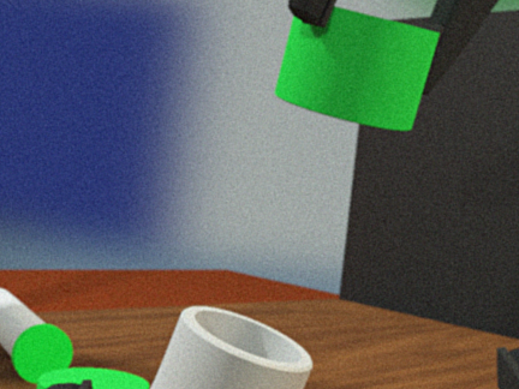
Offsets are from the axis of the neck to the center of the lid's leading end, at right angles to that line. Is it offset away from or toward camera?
Away
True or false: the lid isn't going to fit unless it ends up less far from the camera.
True
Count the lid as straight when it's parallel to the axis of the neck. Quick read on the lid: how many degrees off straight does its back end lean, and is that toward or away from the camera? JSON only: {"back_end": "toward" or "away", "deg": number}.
{"back_end": "toward", "deg": 10}
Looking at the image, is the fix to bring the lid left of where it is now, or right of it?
The fix is to bring it left.
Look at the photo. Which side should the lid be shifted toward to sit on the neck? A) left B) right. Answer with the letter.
A
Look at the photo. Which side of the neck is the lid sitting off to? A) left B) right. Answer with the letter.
B
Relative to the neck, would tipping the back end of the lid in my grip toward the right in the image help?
Yes
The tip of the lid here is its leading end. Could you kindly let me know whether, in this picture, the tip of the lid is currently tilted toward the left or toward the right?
The tip is tilted toward the right.
